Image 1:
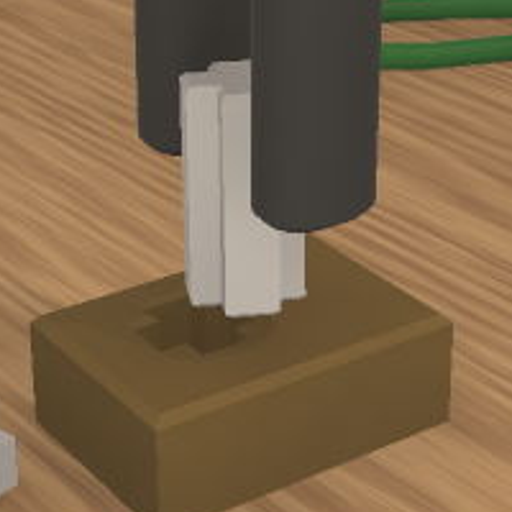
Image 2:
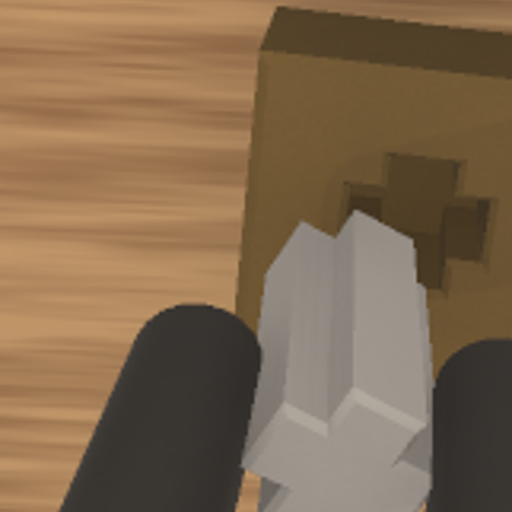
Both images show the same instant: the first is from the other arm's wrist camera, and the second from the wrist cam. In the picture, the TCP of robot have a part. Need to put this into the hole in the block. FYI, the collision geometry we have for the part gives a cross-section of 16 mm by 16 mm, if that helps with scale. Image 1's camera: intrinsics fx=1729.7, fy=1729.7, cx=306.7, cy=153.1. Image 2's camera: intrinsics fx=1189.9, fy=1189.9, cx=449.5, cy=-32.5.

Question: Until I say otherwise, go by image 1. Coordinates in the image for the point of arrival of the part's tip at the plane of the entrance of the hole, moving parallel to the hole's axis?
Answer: [245, 333]
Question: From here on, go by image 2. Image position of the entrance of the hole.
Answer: [416, 227]
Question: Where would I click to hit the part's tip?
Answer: [346, 276]
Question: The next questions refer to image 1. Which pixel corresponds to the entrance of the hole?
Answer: [196, 319]
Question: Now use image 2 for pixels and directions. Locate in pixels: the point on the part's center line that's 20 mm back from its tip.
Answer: [343, 389]
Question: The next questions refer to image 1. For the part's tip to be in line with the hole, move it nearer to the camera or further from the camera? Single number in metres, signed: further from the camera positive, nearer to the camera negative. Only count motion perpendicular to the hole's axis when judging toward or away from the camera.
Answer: 0.0043
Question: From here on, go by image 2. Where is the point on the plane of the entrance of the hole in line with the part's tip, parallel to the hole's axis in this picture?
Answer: [349, 248]
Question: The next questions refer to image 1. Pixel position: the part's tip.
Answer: [244, 293]
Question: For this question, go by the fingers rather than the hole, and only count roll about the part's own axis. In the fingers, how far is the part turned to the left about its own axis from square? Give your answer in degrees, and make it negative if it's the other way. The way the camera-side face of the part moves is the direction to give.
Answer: 26
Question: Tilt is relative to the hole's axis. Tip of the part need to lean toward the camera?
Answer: No
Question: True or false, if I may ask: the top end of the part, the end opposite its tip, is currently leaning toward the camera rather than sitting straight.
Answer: False
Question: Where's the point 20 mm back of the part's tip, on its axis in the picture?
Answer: [242, 161]
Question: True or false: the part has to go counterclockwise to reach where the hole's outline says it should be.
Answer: True.
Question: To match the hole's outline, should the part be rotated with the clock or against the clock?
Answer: against
